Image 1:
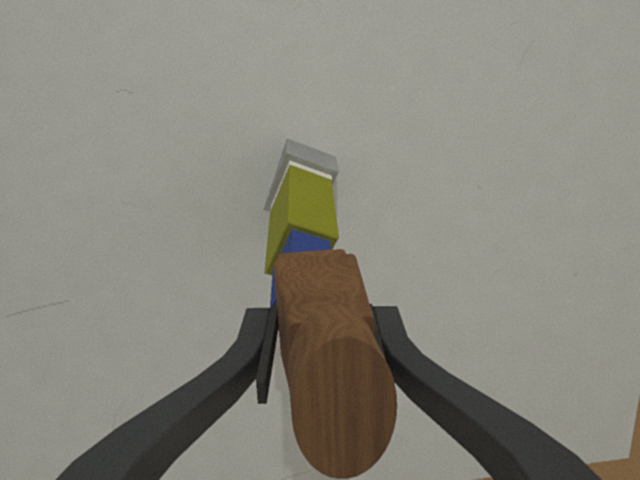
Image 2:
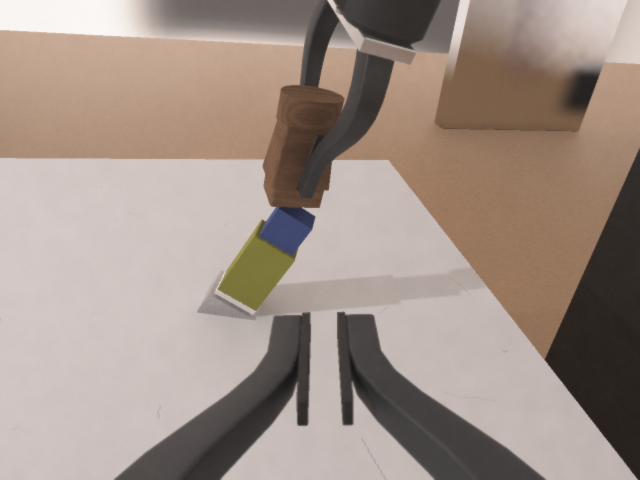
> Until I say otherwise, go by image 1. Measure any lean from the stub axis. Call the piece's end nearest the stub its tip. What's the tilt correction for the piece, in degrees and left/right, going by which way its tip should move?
4.5° right
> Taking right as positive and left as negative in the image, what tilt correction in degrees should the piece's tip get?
4.5°
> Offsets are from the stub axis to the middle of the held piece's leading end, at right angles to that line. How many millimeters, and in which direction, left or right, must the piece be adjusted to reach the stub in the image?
5 mm, left
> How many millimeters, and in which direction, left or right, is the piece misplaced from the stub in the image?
5 mm, right
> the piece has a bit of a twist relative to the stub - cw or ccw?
ccw
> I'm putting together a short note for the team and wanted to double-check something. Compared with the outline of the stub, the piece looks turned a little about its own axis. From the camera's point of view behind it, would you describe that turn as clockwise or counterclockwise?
Counterclockwise
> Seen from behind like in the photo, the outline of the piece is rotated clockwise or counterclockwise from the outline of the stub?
counterclockwise
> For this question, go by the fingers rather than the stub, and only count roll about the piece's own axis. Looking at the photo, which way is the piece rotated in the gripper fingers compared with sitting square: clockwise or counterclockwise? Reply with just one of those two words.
counterclockwise
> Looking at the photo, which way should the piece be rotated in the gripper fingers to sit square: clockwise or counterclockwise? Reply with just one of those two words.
clockwise
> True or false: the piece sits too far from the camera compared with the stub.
False
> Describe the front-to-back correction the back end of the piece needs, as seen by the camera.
Leaning away from the camera
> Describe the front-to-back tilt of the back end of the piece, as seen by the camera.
Leaning toward the camera
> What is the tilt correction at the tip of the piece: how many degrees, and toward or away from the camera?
20.1° toward the camera
